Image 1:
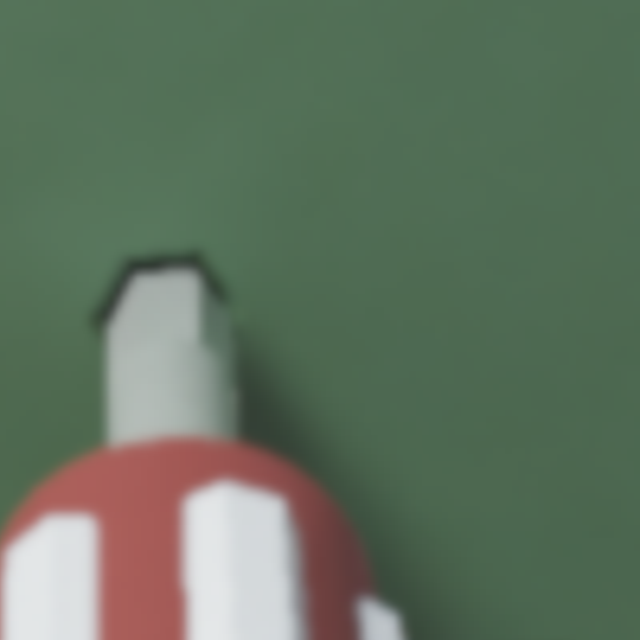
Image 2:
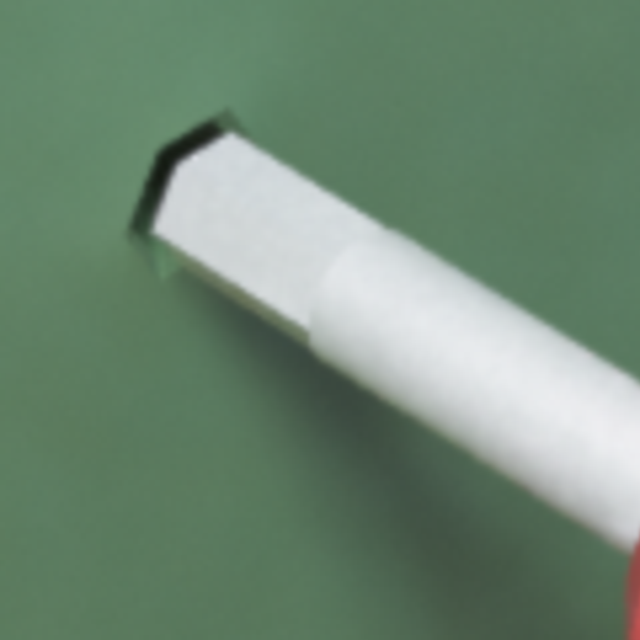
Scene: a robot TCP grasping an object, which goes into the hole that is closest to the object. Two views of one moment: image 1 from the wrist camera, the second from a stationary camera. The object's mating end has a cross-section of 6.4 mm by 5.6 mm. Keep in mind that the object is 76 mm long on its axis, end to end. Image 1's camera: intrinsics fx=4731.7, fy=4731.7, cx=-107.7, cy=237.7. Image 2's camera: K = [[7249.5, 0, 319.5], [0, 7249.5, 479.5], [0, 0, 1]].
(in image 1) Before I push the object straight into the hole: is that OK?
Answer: Yes. It's lined up and straight, so push it straight in.
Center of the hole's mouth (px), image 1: x=166, y=316
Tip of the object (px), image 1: x=170, y=318
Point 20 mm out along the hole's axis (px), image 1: x=169, y=477
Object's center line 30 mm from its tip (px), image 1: x=178, y=570
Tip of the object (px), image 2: x=199, y=195
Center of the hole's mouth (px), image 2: x=193, y=194
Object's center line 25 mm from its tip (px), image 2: x=612, y=455
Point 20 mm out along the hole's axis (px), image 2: x=520, y=401
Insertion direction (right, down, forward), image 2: [-0.70, -0.46, 0.54]
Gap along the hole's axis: 0.2 mm
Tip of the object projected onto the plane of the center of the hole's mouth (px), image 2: x=196, y=193
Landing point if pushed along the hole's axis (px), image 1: x=170, y=317
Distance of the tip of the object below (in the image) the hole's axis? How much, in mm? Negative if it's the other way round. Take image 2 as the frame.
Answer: -0.1
